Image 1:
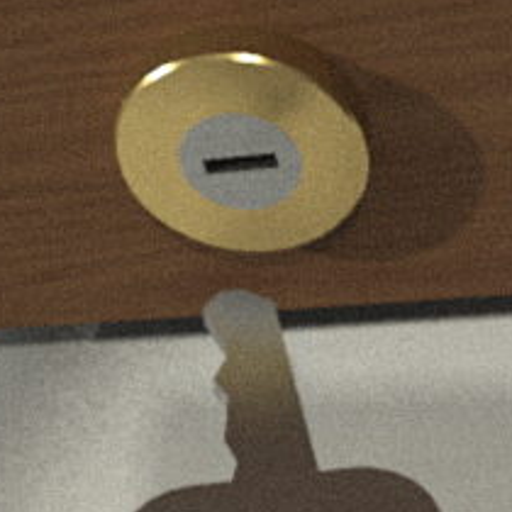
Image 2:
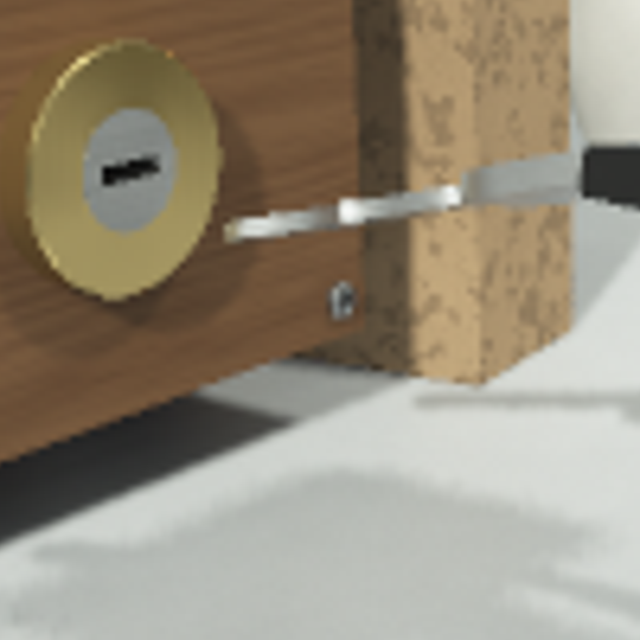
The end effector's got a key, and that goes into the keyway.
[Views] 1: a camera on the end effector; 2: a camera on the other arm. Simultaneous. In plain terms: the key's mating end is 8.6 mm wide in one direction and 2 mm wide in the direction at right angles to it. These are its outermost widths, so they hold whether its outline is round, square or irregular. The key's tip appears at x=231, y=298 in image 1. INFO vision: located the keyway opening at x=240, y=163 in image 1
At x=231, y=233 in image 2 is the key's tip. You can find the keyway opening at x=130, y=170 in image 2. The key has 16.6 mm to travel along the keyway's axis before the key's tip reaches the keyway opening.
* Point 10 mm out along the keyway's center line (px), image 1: x=229, y=223
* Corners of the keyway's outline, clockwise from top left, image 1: x=201, y=159, x=275, y=152, x=279, y=167, x=206, y=174
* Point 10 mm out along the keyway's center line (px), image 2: x=189, y=180
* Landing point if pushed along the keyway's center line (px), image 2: x=131, y=214
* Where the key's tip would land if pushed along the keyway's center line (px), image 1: x=249, y=196
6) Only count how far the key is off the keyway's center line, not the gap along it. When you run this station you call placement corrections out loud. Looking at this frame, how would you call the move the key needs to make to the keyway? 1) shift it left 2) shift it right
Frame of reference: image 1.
1
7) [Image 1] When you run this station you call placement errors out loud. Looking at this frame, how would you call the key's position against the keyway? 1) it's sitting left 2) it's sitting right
2
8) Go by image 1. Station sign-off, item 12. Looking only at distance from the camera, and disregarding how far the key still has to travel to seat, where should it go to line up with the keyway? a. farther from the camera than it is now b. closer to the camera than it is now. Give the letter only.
b
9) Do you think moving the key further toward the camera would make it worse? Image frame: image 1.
No
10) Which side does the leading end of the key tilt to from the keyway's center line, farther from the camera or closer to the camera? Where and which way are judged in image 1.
Farther
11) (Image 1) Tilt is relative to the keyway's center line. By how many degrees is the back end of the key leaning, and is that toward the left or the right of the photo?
11.7°, toward the right.
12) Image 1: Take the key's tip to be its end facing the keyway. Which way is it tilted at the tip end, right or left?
left
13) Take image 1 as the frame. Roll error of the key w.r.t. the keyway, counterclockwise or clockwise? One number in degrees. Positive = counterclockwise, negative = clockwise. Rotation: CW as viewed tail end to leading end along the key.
-12.3
